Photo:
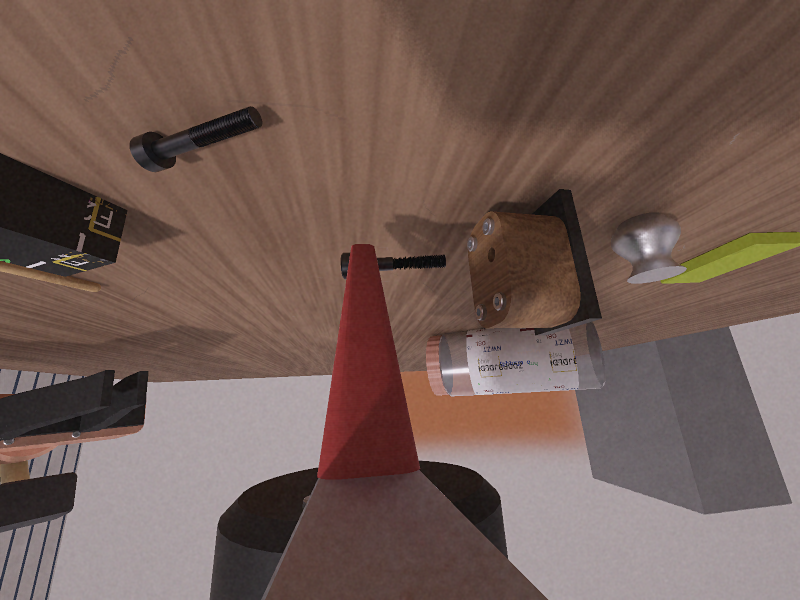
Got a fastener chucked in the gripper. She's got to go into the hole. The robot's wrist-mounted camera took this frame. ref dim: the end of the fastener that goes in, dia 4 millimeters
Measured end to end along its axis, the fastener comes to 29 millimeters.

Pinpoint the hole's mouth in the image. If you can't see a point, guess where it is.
(491, 254)

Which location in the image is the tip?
(444, 261)

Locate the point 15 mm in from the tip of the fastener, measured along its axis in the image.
(392, 263)

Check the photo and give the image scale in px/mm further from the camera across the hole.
1.6

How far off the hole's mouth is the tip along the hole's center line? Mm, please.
14 mm

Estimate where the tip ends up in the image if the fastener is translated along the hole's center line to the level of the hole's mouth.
(490, 263)

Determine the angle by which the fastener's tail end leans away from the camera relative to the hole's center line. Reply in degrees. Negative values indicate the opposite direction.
10

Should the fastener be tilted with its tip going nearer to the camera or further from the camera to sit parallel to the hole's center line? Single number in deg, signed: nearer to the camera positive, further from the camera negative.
-10

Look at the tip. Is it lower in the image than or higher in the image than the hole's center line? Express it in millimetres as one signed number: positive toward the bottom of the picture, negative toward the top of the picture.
2

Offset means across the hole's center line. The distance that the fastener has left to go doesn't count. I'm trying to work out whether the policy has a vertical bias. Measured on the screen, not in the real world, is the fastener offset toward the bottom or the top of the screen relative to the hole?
Bottom
